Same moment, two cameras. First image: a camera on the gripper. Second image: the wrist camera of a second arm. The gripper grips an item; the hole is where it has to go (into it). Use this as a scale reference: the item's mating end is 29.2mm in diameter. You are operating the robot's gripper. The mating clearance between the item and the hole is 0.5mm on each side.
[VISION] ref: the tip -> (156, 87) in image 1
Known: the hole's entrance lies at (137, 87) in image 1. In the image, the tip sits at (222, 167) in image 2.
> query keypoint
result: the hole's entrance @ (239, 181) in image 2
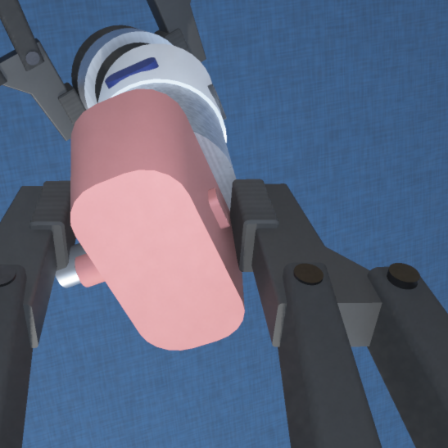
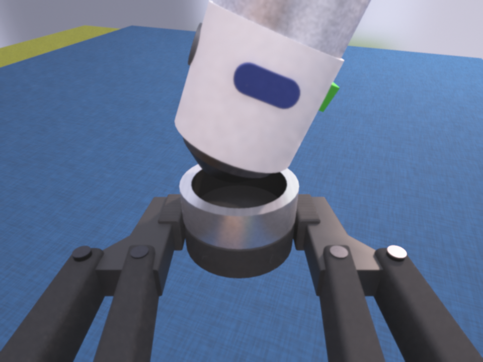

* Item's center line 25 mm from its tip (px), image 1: (157, 118)
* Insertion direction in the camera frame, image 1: [-0.32, -0.33, 0.89]
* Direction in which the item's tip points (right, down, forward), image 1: [0.01, -0.49, 0.87]
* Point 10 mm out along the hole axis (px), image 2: (239, 152)
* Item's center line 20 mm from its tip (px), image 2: (246, 108)
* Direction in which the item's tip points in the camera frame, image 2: [-0.36, 0.80, 0.48]
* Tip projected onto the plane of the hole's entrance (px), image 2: (223, 177)
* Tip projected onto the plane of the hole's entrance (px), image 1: (153, 85)

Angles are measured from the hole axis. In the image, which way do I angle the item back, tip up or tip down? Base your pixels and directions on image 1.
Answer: Tip down

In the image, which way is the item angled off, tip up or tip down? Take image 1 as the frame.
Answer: Tip up

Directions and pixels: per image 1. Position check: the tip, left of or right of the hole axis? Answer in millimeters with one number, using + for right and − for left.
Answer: 5.5

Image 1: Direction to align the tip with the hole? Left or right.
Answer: Left

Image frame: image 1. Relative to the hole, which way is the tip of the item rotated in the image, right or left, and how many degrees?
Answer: Right, 19 degrees

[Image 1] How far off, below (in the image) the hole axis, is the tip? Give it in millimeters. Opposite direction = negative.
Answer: -0.3
